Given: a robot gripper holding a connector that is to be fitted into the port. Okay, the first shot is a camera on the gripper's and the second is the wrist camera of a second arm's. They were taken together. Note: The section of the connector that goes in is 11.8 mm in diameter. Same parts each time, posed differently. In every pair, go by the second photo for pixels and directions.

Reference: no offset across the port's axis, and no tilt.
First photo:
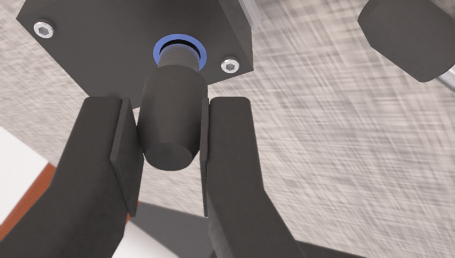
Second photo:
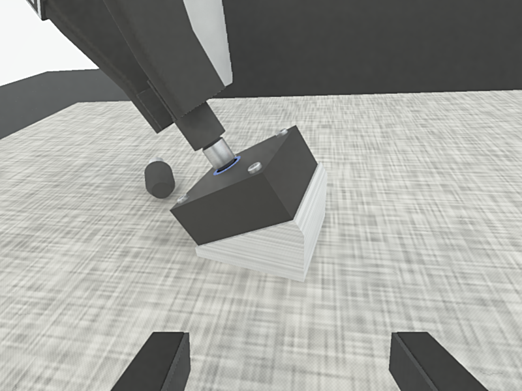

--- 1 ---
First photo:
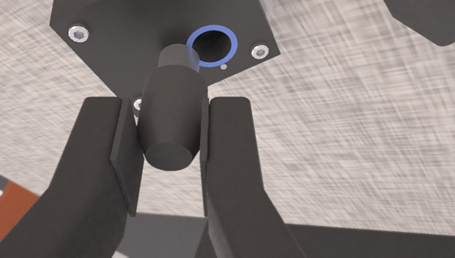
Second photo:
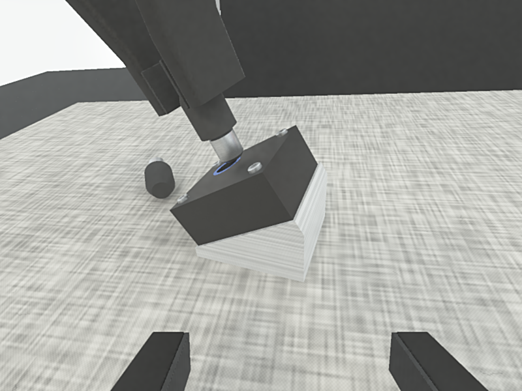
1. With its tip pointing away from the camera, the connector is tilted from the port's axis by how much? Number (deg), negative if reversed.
8
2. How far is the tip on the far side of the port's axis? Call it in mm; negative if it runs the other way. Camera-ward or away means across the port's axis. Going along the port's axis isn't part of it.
-8.8
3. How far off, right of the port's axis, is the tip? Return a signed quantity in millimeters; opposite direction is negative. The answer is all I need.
4.6
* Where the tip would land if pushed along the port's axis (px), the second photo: (237, 163)
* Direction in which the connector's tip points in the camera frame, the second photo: [0.42, 0.78, 0.46]
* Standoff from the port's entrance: 2.9 mm

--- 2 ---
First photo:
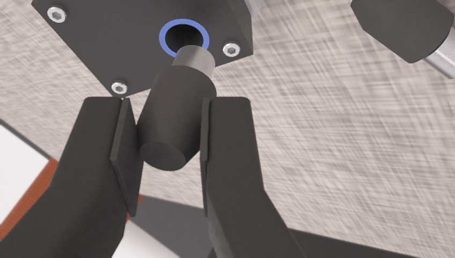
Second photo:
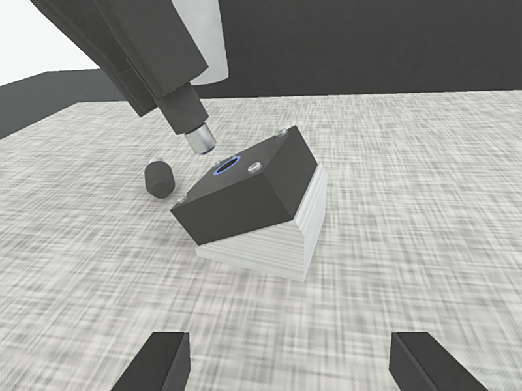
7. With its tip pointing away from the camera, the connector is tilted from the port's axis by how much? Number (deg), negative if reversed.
9
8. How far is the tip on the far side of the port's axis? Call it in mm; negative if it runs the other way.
3.2
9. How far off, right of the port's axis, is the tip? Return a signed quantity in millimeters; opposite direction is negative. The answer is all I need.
-3.6
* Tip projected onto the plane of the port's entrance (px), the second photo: (220, 168)
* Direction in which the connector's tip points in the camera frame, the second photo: [0.42, 0.78, 0.47]
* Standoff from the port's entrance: 10.7 mm

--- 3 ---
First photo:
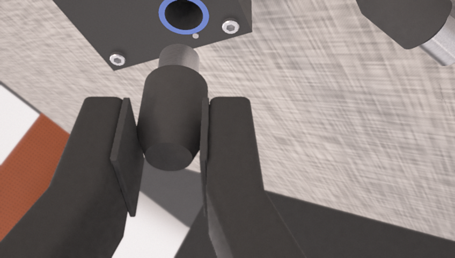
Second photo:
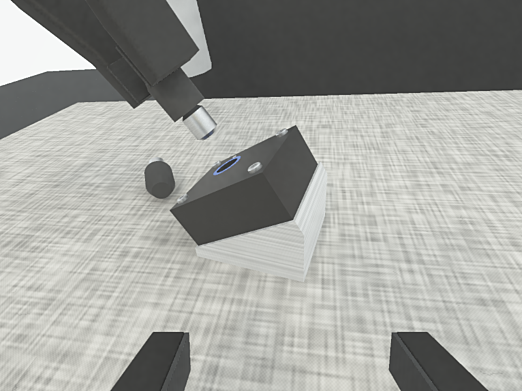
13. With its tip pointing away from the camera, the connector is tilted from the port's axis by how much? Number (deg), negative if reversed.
2
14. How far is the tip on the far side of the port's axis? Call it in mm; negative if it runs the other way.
0.7
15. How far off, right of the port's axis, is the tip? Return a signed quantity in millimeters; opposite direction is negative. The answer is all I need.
1.4
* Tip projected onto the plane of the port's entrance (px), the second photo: (229, 163)
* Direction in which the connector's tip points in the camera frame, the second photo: [0.59, 0.72, 0.37]
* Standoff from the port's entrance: 16.4 mm

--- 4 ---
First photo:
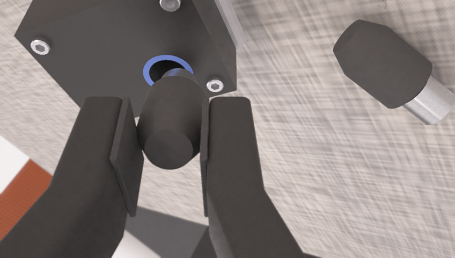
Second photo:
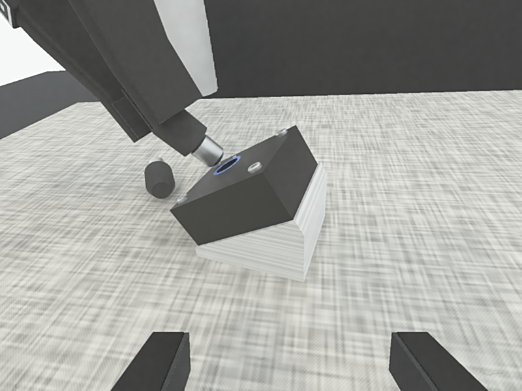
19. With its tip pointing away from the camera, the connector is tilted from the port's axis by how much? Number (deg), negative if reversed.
8
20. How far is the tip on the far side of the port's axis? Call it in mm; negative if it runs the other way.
3.4
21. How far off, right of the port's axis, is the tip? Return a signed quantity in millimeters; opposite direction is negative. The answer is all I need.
-1.9
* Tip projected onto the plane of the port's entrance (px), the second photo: (223, 166)
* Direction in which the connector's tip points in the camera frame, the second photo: [0.71, 0.54, 0.45]
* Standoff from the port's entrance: 4.2 mm
